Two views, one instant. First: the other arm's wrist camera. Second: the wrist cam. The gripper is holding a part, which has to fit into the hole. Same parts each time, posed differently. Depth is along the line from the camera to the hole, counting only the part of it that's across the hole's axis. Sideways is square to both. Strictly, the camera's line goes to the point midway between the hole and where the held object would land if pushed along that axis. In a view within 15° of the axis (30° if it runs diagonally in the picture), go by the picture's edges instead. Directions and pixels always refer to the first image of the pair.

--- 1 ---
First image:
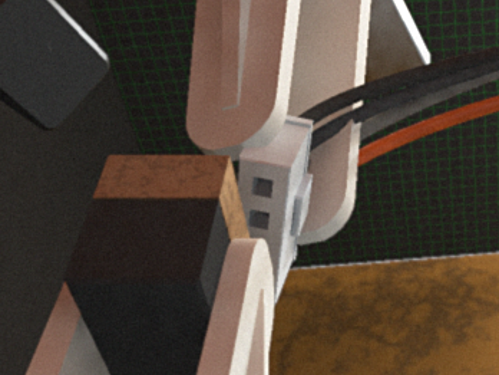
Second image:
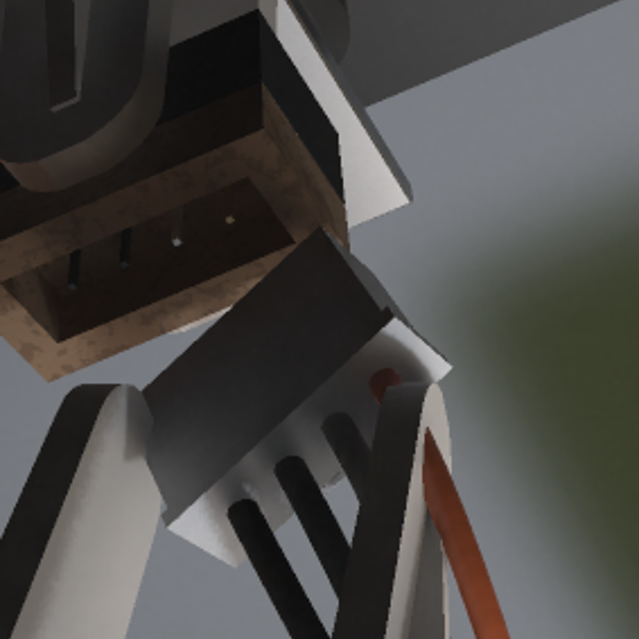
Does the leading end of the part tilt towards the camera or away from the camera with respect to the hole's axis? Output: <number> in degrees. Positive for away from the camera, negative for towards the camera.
-16.2

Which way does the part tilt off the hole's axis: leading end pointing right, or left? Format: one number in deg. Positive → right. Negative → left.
-7.6

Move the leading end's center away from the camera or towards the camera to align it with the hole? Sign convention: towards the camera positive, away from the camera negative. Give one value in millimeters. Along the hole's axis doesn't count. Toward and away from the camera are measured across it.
3.8

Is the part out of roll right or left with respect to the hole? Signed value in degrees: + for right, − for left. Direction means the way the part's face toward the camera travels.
11.4

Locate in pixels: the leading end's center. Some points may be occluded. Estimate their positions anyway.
[257, 235]

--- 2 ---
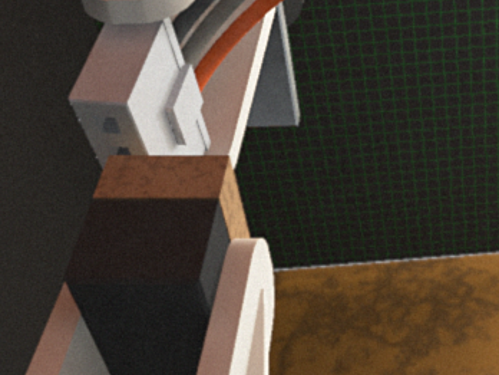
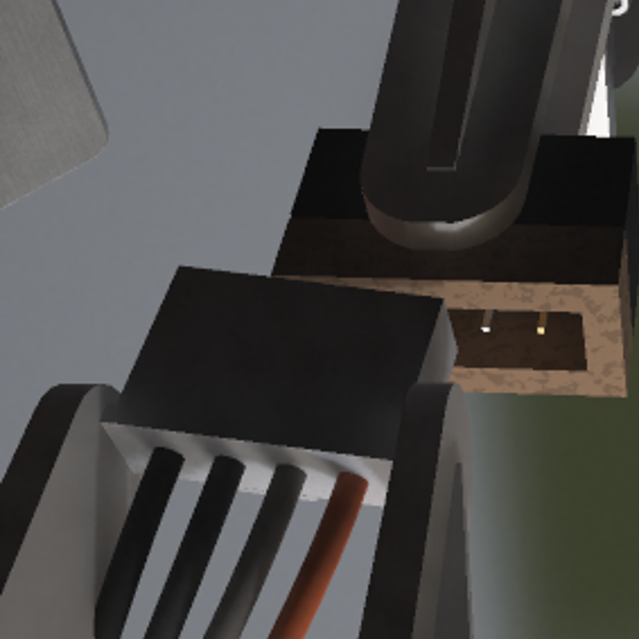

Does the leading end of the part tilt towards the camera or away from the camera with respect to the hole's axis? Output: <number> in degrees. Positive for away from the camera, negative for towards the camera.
8.7

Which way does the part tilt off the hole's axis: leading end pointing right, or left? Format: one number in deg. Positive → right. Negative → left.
-3.0

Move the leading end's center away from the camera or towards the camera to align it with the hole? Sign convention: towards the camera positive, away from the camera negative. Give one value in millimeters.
-6.9

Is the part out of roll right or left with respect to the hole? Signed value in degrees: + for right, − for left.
-0.1

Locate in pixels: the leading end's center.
[126, 167]

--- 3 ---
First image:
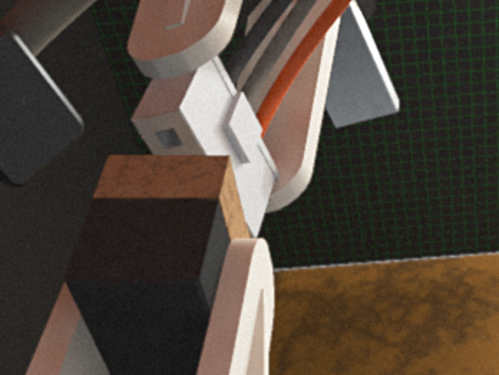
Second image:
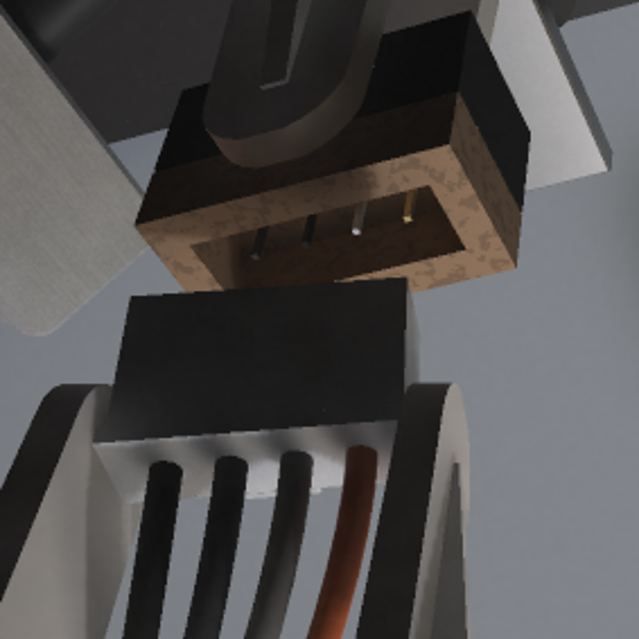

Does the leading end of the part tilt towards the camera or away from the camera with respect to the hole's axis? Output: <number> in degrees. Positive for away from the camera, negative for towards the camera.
-3.3

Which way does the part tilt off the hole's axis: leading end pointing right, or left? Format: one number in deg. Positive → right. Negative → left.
-4.5

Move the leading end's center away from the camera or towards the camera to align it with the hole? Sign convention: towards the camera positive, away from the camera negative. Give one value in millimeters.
-2.3

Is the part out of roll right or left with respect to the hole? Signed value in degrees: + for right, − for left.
-16.7

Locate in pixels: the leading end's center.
[196, 183]

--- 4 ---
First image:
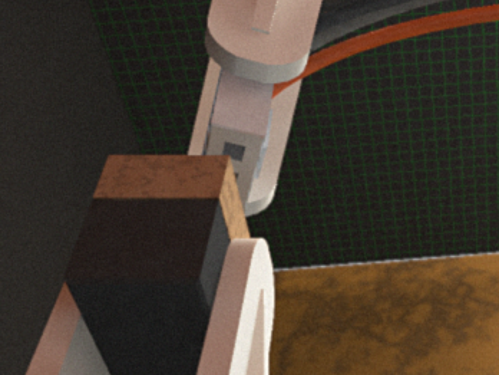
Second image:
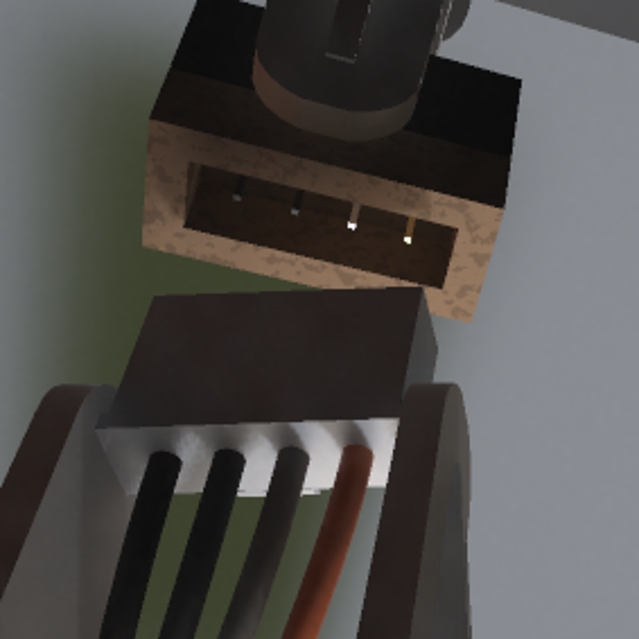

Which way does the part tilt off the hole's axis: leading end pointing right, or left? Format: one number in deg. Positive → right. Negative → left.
2.3

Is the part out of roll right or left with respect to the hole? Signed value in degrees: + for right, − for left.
20.9

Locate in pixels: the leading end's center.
[223, 191]
